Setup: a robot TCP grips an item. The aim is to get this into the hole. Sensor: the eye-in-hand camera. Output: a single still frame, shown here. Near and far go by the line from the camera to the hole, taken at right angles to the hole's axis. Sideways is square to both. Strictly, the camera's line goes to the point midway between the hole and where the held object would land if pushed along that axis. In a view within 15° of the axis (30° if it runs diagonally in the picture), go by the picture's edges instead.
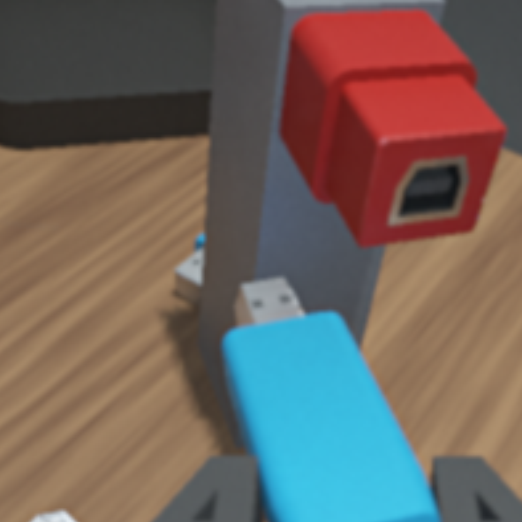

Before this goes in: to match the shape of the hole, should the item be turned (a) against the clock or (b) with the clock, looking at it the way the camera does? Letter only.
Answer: b
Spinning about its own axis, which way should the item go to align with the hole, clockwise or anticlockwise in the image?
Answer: It should go clockwise.
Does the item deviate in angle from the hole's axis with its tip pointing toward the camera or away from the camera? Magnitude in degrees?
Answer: Away, 16°
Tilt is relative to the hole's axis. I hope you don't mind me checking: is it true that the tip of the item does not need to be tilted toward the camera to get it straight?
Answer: No
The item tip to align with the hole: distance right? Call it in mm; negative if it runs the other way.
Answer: 26.7
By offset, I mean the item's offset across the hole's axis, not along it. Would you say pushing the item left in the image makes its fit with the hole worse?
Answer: Yes
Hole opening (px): [431, 190]
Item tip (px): [264, 304]
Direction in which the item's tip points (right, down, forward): [-0.26, -0.52, 0.81]
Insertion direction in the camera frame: [-0.36, -0.70, 0.62]
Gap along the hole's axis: 3.8 mm
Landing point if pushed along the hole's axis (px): [256, 284]
